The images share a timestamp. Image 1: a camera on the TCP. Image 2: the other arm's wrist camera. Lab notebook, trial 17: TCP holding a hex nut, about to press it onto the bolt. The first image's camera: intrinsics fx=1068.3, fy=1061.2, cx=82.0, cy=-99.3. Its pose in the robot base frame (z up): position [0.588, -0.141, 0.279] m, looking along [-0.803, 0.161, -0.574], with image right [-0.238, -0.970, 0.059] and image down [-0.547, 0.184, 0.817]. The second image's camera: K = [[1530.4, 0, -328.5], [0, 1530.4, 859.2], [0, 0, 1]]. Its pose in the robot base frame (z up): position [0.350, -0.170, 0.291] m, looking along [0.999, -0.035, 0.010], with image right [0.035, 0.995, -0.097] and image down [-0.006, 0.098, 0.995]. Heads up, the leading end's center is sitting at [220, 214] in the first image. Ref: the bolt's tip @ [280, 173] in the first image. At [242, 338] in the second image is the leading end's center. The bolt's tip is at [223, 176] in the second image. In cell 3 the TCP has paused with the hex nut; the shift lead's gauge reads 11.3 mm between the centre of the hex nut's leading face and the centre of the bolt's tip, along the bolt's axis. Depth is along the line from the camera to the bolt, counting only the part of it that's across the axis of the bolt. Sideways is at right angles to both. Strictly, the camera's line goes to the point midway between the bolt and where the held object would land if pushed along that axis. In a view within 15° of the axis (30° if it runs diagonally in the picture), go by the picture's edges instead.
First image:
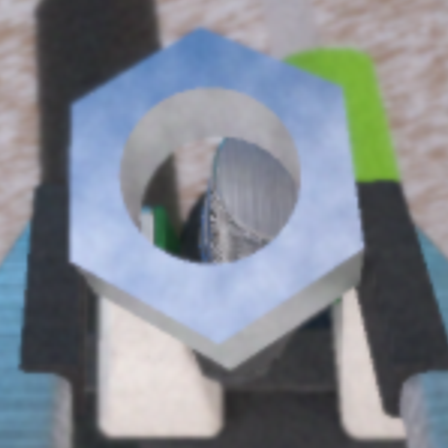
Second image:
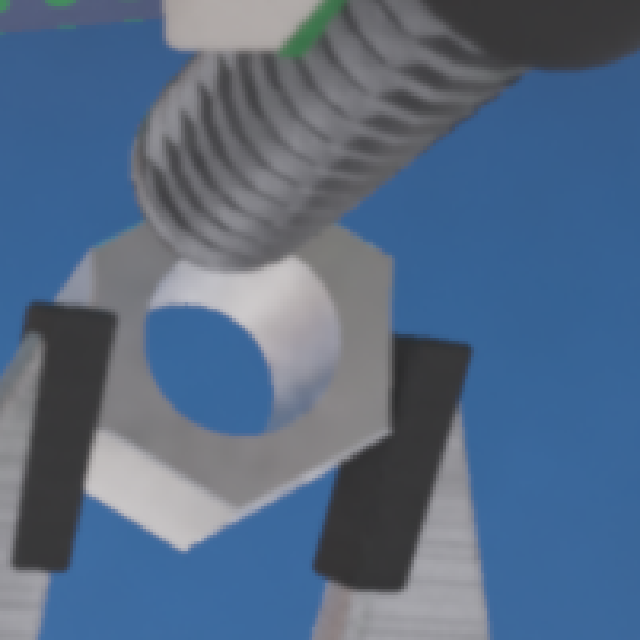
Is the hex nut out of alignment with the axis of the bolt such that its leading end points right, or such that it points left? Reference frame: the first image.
right
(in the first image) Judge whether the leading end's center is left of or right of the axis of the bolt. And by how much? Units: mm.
5 mm left
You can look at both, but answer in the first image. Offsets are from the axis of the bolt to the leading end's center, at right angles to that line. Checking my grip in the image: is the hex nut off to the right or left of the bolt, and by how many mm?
Left, 5 mm
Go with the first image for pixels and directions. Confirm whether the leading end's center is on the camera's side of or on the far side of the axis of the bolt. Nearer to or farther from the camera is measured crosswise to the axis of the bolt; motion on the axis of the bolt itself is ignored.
camera's side
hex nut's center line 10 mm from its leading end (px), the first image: [212, 184]
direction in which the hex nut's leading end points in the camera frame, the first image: [0.19, 0.53, 0.83]
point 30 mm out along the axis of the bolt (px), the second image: [62, 324]
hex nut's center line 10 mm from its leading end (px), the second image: [199, 378]
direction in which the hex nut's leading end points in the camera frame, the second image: [0.02, -0.02, -1.00]
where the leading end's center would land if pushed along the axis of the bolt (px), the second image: [318, 285]
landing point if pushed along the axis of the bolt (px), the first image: [214, 242]
